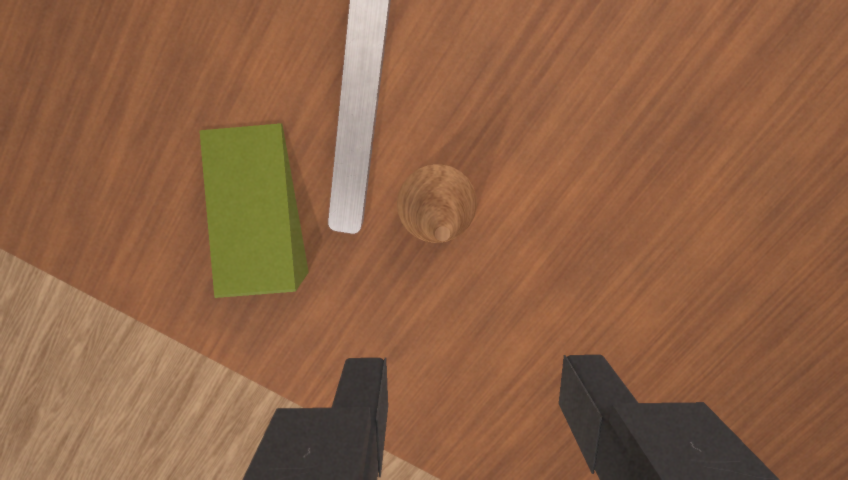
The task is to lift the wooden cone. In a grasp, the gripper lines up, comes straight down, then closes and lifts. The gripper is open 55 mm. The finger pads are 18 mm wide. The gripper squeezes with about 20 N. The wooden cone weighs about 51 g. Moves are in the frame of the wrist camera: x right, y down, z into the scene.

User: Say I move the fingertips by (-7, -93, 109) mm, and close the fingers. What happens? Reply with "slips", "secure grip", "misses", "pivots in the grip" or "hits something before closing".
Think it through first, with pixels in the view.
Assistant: Open fingertips: (391, 156) and (486, 155)
Their height above the table: 60 mm
Way in: clear.
Between the pads: nothing. They close 23 mm to the side of it.
Answer: misses
